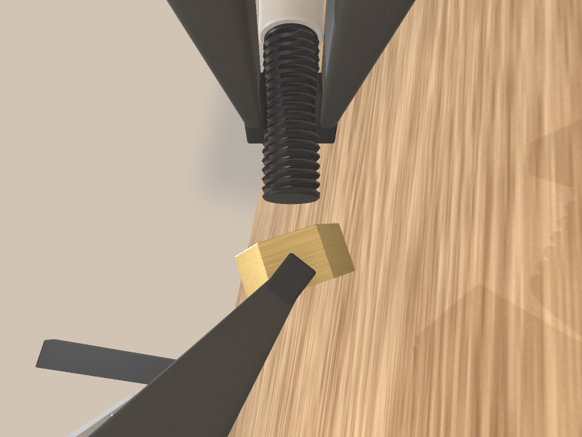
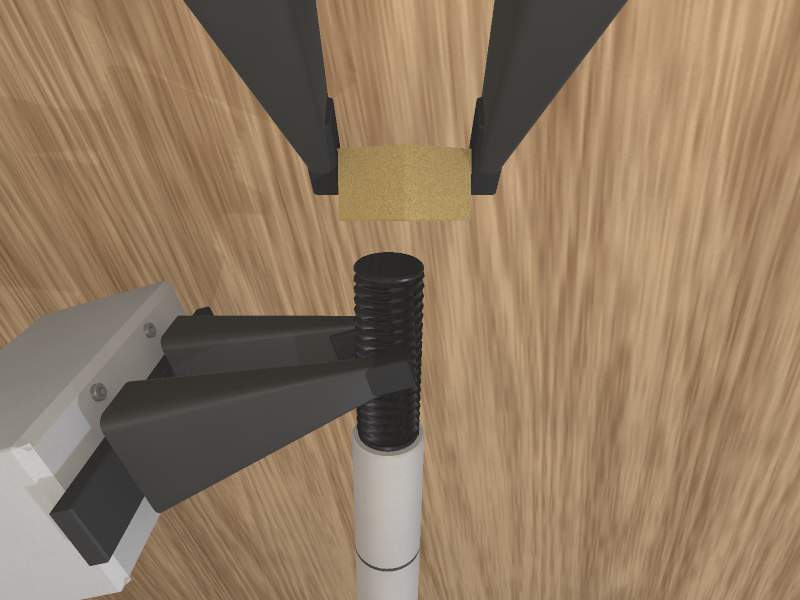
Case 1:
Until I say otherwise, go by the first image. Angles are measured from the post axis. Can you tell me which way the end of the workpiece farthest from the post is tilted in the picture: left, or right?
Right
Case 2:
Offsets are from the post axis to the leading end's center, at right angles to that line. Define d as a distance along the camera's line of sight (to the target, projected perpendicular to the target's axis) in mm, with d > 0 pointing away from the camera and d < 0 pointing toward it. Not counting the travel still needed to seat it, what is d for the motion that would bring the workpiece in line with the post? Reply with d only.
-4.0
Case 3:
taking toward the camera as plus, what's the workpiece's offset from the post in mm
-4.0 mm
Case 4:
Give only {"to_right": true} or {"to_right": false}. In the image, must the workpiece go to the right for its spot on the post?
{"to_right": true}
